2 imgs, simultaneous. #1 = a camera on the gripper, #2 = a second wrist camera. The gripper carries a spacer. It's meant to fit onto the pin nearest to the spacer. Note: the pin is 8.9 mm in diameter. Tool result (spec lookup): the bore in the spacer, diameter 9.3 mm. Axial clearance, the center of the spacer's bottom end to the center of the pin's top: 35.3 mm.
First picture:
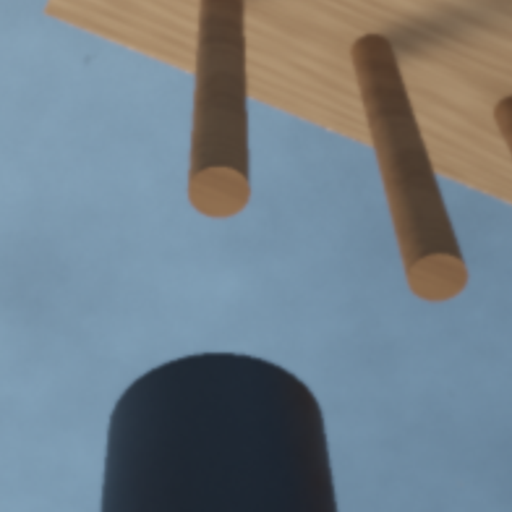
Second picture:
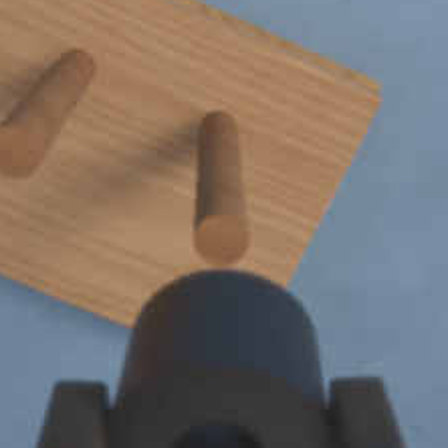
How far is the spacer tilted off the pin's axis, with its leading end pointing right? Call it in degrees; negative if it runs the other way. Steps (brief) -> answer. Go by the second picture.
Leading end at (223, 351)
10 mm back along its center line: (221, 399)
If it were straight, that would be at (225, 399)
The difference has a component of 3.7 px left
At about 9.31 px/mm, that's 3.7 / 9.31 = 0.4 mm
Its back end leans asin(0.4 / 10) = 2° that way, so its leading end points right
=> 2
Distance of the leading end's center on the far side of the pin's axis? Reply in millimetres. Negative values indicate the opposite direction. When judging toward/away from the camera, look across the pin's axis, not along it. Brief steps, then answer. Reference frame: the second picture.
The second picture: leading end at (223, 351), pin at (221, 240)
The first picture: leading end at (216, 431), pin at (218, 192)
Let g be the gap along the axis, d the offset away from the second picture's camera, and s the offset to the right in the second picture
s ≈ -0.1 mm
In the second picture it looks 13.2 mm out along the axis: 0.4 g + 0.92 d = 13.2
In the first picture it looks 23.3 mm out along the axis: 0.64 g - 0.77 d + 0.02 s = 23.3
Solving: g = 35.2 mm, d = -1.0 mm
=> -1.0
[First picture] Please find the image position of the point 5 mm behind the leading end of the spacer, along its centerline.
(217, 478)
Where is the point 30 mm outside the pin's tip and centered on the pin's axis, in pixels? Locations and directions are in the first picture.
(215, 378)
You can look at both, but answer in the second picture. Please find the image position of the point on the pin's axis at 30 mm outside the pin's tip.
(224, 337)
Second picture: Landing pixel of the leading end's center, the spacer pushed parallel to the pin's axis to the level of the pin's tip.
(220, 234)
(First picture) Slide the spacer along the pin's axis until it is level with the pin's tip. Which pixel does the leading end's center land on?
(219, 198)
